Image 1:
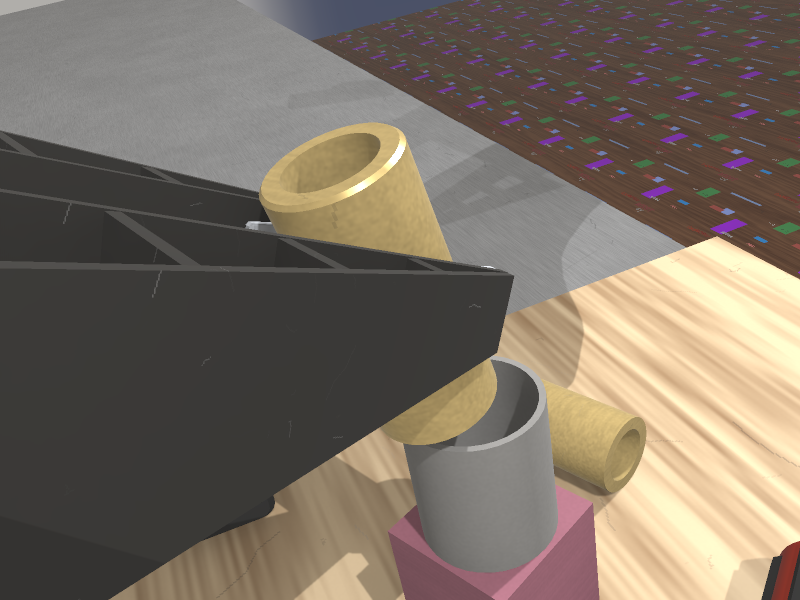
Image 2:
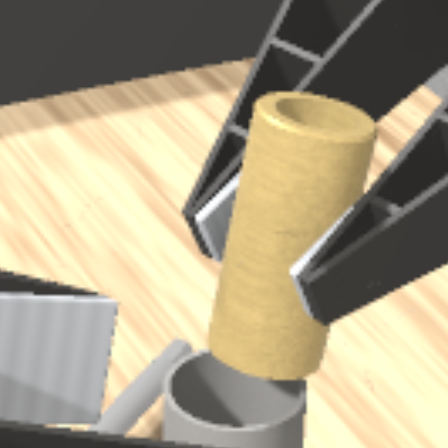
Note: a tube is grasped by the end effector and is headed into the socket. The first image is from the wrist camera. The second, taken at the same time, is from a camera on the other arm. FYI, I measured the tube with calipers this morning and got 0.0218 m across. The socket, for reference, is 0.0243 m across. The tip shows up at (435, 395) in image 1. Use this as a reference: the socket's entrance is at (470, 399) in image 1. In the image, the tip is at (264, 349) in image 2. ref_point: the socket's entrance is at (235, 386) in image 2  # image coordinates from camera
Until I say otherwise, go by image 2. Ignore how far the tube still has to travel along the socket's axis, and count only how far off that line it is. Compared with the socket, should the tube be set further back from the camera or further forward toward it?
Further forward

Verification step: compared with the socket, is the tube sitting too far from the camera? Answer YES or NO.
YES

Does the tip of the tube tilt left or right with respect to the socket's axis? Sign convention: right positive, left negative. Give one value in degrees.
-9

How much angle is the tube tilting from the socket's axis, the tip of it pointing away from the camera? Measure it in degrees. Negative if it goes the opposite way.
-7

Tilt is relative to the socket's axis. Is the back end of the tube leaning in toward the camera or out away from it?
away
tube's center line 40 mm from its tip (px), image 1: (347, 202)
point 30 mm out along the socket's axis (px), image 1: (446, 252)
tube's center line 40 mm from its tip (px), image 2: (309, 149)
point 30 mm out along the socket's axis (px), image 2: (240, 246)
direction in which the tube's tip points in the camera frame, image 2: [-0.19, 0.82, 0.54]
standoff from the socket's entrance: 5.3 mm
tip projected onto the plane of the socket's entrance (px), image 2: (263, 372)
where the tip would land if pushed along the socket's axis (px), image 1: (439, 419)

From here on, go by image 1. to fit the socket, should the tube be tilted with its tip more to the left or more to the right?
left
